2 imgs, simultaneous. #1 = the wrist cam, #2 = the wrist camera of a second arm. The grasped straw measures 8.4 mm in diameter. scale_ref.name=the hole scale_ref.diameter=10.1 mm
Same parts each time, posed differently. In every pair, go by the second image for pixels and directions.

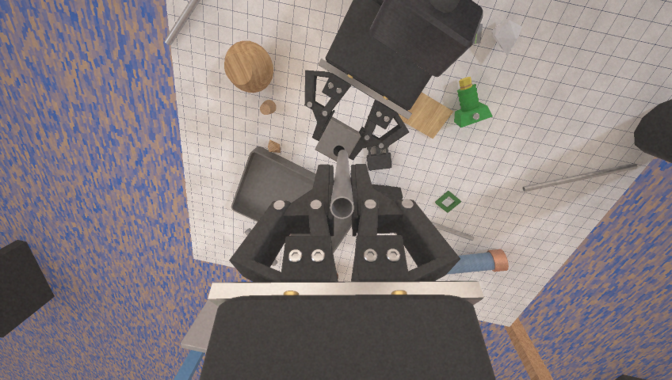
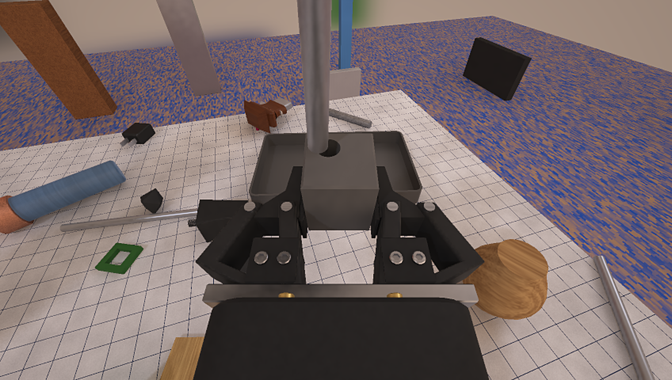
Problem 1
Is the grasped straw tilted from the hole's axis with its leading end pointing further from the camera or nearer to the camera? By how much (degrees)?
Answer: further, 3 degrees
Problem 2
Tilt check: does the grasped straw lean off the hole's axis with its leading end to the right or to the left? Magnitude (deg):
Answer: left, 2 degrees
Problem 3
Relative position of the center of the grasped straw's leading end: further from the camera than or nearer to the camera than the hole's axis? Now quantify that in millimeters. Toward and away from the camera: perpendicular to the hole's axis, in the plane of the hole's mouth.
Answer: further, 1.2 mm
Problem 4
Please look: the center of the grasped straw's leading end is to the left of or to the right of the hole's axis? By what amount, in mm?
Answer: left, 4.2 mm
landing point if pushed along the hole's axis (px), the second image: [318, 146]
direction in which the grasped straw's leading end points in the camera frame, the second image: [-0.04, 0.52, 0.85]

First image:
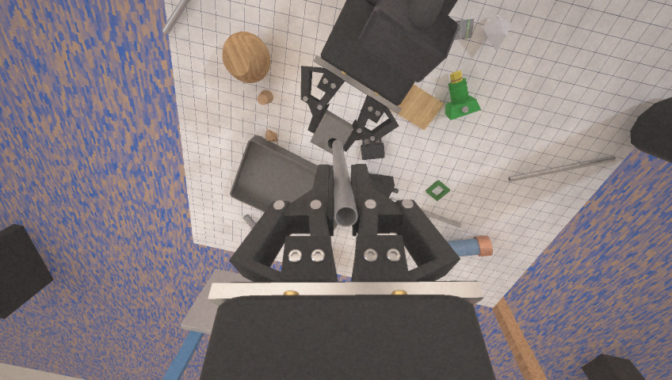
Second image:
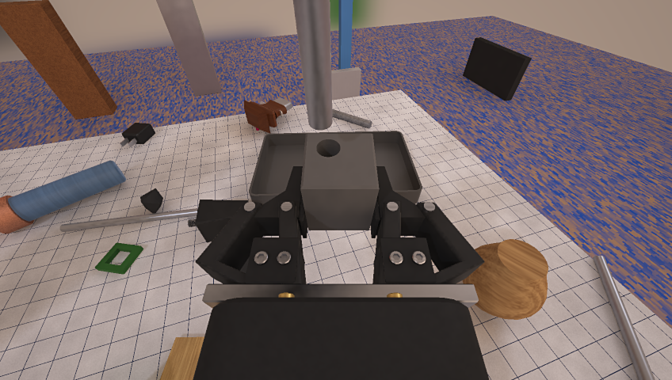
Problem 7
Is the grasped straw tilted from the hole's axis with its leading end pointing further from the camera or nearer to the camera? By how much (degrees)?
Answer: further, 2 degrees
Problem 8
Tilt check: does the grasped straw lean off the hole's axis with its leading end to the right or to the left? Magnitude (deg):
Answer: right, 1 degree
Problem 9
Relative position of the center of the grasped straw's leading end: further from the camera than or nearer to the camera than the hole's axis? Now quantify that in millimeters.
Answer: nearer, 4.4 mm
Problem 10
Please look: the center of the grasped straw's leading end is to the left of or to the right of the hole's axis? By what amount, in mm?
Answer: left, 2.5 mm
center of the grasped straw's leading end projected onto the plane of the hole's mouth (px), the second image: [322, 156]
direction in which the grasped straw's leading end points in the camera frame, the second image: [0.01, 0.53, 0.85]
